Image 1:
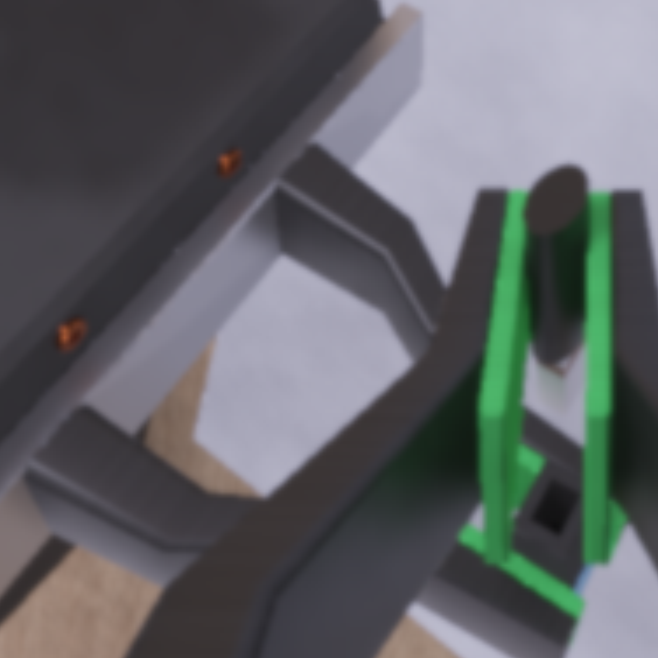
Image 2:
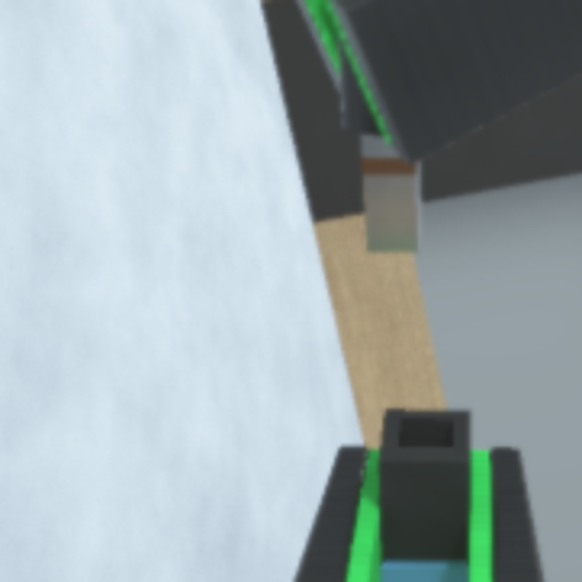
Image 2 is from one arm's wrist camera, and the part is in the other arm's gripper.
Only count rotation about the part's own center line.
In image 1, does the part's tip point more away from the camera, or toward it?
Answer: Away
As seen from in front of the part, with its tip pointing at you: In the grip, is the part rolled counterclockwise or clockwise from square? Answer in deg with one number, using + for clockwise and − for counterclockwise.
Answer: -28
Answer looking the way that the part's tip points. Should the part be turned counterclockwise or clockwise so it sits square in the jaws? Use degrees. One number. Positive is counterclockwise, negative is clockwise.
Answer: +28
